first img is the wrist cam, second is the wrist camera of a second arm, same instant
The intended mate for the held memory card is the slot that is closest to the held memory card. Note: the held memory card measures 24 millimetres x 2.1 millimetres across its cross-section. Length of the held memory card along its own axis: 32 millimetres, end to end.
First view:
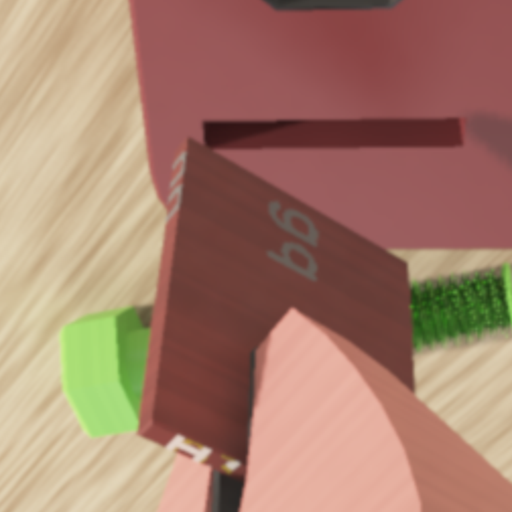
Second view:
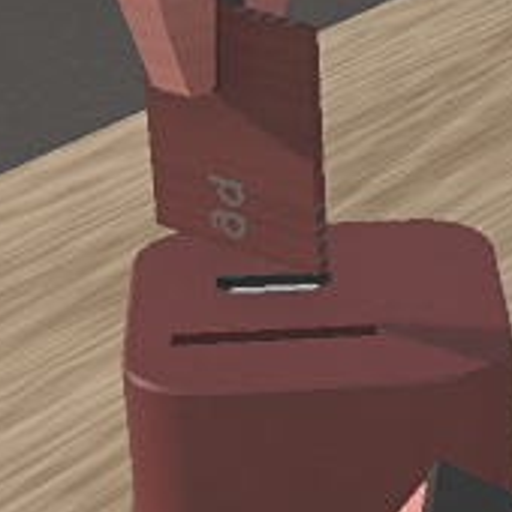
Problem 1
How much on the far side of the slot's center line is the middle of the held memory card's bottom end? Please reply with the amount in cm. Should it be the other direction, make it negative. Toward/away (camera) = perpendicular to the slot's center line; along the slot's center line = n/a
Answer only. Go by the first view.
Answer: +0.03
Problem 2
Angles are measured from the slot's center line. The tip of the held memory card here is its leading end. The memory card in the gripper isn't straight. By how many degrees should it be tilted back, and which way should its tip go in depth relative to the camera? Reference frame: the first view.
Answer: 5.3°, tip away from the camera
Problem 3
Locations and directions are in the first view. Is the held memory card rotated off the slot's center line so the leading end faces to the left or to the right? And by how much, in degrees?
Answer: 0.3° left
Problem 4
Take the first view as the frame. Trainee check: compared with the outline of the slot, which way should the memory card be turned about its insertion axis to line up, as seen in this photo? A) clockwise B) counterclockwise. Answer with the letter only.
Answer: B
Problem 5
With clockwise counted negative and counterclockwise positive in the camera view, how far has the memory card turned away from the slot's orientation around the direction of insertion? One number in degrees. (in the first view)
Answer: -36.9°
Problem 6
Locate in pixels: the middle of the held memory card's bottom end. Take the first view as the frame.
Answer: [296, 208]
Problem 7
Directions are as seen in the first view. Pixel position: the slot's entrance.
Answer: [333, 134]
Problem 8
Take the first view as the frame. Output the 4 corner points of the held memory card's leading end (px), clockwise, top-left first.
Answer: [188, 134], [408, 260], [393, 274], [175, 150]
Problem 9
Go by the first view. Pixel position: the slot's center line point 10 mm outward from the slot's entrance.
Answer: [332, 192]
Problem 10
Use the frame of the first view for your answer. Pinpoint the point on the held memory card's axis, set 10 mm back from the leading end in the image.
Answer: [293, 284]
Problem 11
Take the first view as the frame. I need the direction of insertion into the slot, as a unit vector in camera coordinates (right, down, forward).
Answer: [0.04, -0.71, 0.71]
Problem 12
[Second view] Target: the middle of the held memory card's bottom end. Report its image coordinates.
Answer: [241, 247]
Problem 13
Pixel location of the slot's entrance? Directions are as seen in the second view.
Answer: [274, 334]
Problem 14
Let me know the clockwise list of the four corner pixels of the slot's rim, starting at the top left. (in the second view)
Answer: [171, 334], [375, 324], [377, 335], [170, 346]
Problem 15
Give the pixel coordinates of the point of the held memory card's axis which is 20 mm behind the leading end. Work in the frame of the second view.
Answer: [231, 99]
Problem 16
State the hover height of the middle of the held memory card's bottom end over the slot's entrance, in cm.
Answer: 1.22
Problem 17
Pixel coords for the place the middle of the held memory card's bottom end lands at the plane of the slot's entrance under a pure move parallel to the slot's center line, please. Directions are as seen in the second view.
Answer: [247, 336]
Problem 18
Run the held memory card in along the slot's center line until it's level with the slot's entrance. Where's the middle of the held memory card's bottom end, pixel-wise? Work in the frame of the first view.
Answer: [299, 135]
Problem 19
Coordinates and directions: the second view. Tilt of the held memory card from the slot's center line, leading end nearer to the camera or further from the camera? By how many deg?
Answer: 5.3° further
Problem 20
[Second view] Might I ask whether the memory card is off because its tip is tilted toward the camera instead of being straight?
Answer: No
